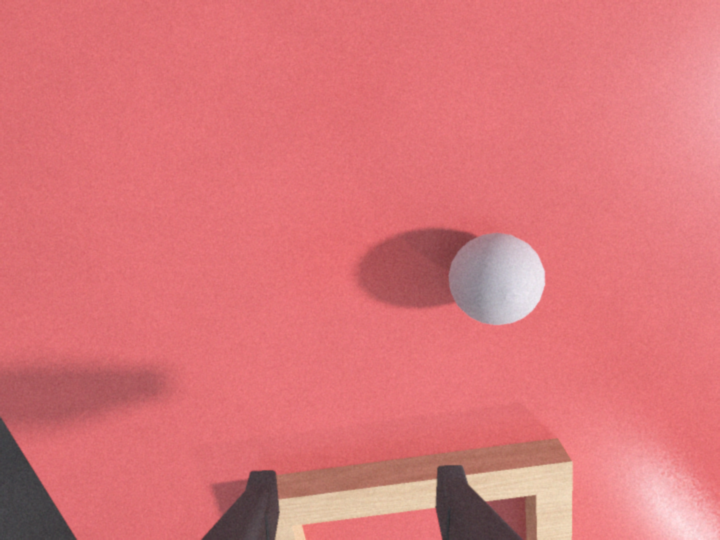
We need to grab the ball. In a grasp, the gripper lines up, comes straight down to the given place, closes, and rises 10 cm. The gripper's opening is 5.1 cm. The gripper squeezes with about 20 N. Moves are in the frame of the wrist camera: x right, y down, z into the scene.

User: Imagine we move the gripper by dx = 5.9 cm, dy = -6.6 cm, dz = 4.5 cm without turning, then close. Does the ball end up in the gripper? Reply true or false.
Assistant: true
